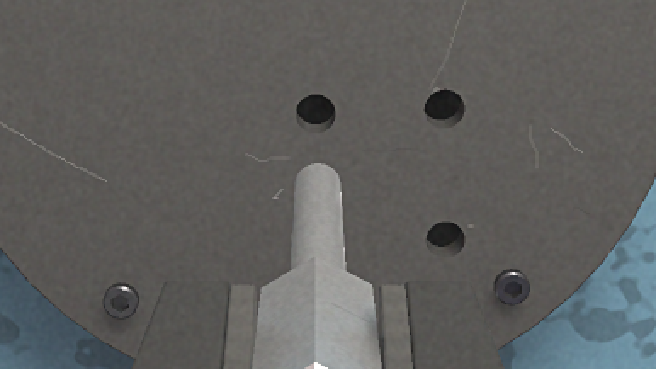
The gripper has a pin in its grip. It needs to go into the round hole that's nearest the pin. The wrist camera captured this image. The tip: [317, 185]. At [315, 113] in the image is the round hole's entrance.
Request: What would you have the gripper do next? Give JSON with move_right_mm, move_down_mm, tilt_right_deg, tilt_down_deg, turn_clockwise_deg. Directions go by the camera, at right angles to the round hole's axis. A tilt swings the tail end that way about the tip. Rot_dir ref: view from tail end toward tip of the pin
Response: {"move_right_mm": -0.2, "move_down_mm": 0.0, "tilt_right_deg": 0, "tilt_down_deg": 0, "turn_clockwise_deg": 0}
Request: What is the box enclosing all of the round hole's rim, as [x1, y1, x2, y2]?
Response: [295, 94, 335, 133]
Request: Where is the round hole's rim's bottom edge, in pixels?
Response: [315, 133]
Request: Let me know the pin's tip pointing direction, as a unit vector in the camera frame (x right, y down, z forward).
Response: [0.00, -0.27, 0.96]
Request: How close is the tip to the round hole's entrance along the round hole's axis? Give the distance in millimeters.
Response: Unclear from nearly end-on: probably 30 to 47 mm. A look from the side would settle it.
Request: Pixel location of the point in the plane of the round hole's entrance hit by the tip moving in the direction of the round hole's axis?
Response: [316, 113]
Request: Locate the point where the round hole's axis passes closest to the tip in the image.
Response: [316, 185]
